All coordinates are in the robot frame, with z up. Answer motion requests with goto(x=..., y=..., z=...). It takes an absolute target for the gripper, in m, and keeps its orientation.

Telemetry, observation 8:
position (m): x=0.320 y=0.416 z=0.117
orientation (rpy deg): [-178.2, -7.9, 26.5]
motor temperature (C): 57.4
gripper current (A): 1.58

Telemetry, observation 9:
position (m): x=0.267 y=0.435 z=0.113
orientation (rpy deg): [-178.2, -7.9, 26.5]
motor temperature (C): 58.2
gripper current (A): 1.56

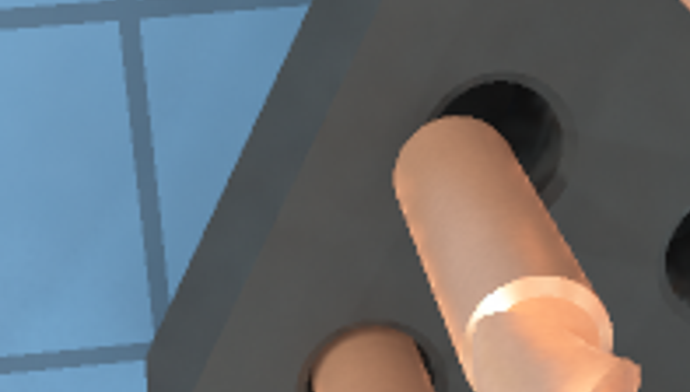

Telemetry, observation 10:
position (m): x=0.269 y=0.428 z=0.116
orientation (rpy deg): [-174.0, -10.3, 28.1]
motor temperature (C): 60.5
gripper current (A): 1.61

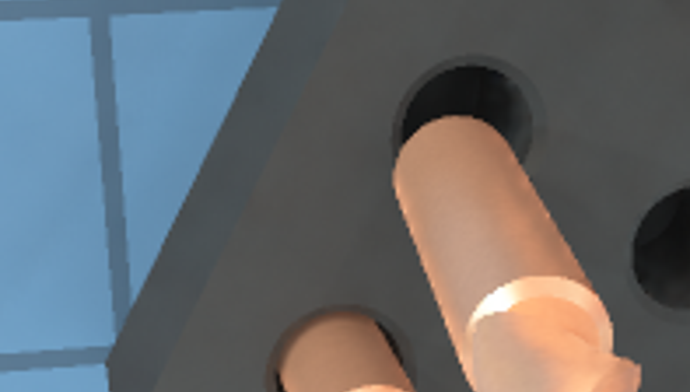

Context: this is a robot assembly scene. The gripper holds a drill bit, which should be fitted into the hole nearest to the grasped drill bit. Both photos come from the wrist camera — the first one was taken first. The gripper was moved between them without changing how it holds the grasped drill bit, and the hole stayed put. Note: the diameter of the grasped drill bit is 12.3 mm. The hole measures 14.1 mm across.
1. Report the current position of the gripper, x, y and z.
x=0.269 y=0.428 z=0.116
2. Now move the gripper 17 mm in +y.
goto(x=0.269, y=0.445, z=0.116)
